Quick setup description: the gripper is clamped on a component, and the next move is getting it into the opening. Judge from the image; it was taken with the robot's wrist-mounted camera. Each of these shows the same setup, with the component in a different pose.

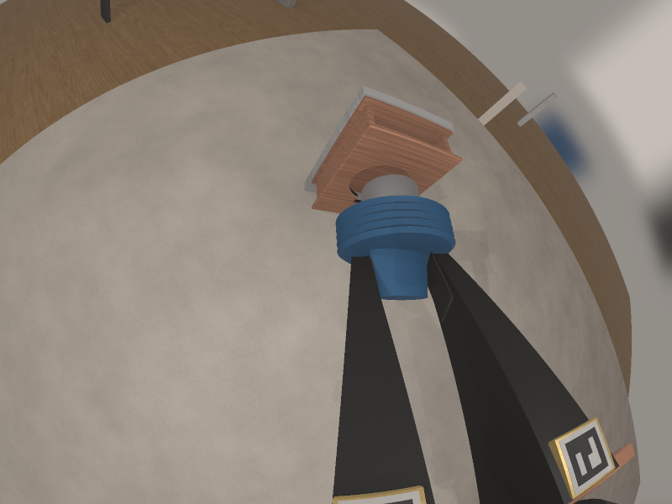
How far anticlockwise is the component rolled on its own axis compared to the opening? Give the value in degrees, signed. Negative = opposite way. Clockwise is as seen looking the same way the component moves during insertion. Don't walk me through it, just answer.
0

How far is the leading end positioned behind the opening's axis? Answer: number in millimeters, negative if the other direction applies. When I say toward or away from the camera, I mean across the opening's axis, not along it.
-5.0

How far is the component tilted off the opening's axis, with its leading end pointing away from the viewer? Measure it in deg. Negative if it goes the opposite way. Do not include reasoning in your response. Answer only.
0

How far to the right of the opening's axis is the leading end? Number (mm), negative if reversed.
4.0

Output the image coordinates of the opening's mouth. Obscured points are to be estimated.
(380, 184)

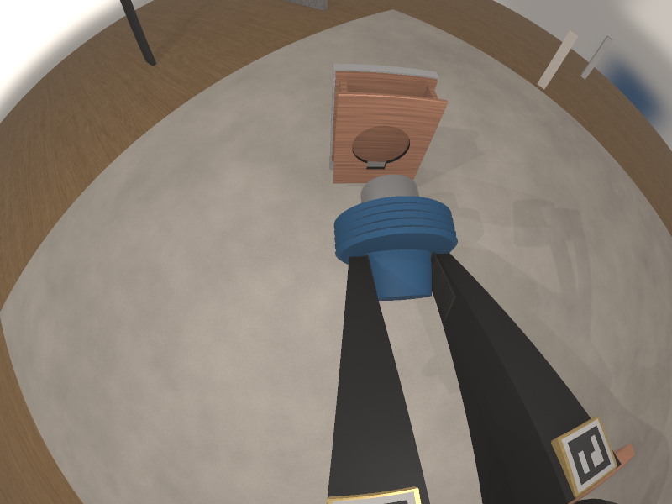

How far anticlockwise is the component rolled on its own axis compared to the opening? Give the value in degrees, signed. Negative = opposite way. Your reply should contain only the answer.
0

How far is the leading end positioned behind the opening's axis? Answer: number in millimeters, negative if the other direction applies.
0.0

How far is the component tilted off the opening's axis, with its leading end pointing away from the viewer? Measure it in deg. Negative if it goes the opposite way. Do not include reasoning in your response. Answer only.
0

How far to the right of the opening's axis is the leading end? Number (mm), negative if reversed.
0.0

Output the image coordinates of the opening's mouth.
(381, 146)

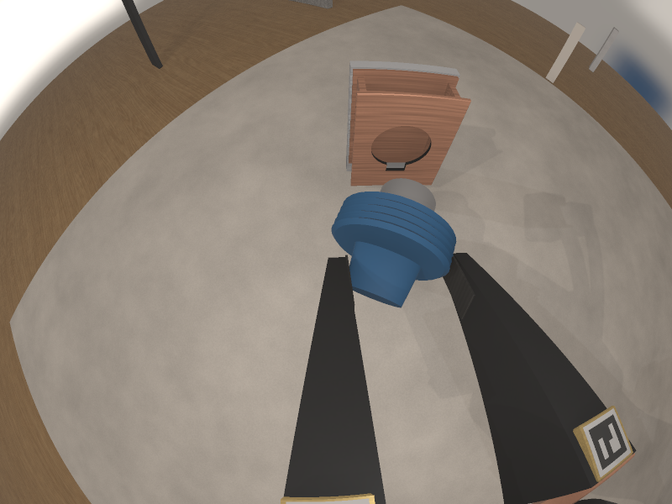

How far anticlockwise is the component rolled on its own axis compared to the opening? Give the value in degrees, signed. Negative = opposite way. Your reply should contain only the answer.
-3

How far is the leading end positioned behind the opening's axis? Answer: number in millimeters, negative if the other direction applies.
6.0

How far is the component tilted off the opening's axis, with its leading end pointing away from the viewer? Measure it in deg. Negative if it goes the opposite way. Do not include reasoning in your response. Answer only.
10

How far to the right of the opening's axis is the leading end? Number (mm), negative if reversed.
-1.6

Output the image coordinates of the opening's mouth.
(401, 147)

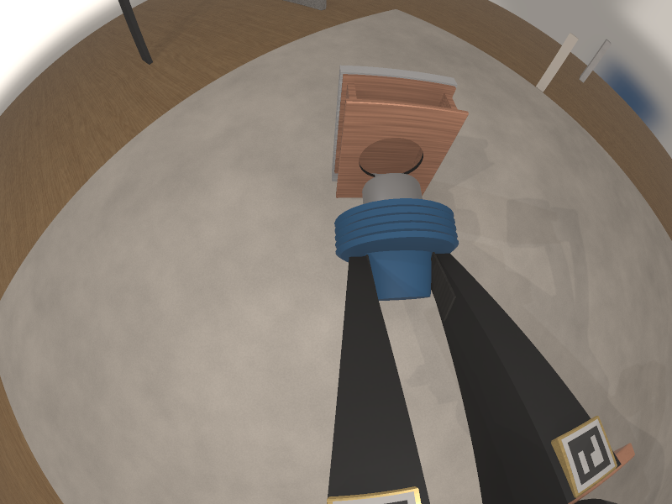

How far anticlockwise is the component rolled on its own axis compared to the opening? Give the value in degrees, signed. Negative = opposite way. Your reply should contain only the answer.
1

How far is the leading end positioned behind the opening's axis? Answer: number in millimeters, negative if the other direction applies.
5.1

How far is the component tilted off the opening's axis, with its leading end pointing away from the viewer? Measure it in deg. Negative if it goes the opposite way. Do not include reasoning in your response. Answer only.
-4

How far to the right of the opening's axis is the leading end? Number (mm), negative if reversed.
-2.6

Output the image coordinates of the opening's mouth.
(391, 160)

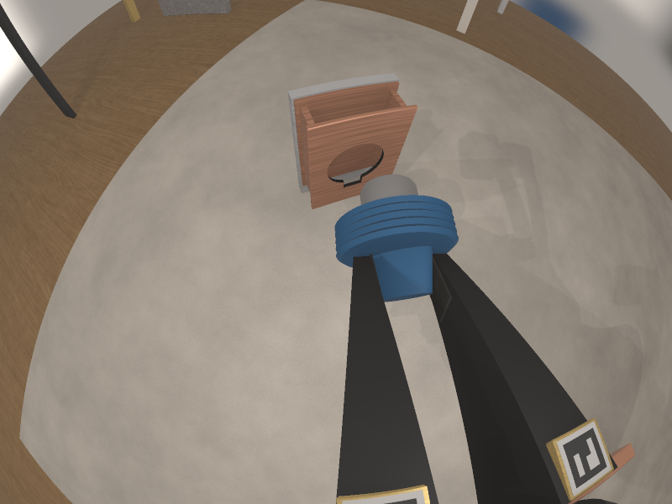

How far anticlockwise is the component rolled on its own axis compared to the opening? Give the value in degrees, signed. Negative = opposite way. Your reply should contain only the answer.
28

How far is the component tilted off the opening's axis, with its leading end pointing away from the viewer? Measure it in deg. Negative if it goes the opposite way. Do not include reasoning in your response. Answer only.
10

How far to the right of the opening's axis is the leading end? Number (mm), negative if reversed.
8.3

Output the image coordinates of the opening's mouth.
(356, 164)

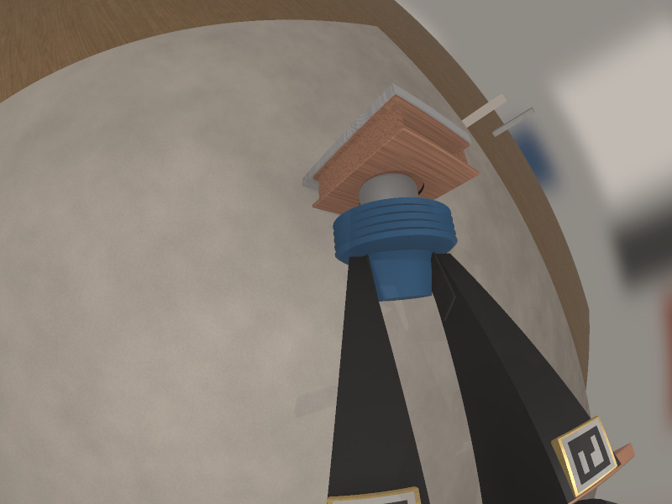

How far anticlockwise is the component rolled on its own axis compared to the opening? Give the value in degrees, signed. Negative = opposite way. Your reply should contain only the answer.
30

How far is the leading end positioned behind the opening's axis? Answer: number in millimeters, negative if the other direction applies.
-2.1

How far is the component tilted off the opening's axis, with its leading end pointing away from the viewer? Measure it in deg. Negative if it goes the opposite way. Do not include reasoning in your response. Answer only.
-1

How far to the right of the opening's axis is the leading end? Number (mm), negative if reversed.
-2.2

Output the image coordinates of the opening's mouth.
(392, 189)
